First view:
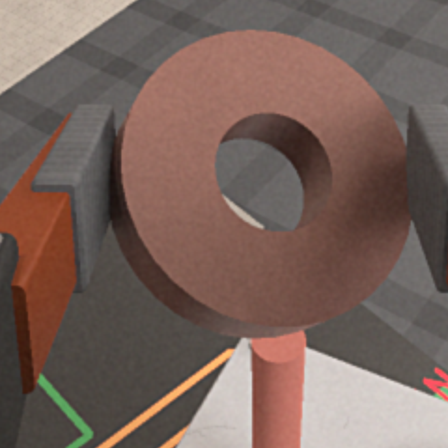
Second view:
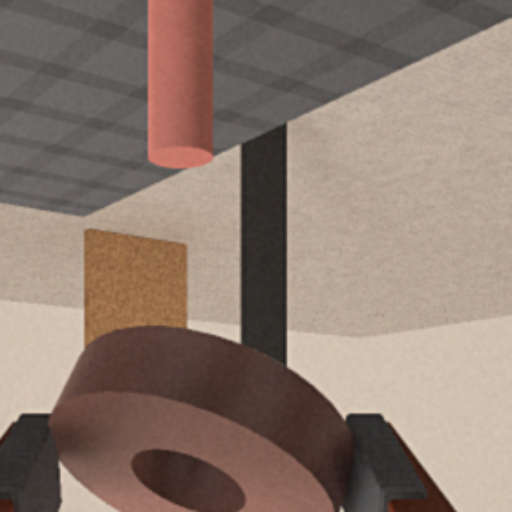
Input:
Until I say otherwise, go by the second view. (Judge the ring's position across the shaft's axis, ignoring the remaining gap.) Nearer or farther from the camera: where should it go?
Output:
farther
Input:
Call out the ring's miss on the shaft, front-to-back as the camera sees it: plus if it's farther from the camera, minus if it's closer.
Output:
-2.9 mm
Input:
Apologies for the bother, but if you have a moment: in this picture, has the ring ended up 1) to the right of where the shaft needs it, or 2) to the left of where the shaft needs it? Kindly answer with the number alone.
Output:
1
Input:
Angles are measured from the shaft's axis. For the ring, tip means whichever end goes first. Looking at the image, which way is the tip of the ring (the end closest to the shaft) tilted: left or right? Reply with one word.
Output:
right
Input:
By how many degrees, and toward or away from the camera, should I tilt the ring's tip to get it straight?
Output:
28 degrees, toward the camera.
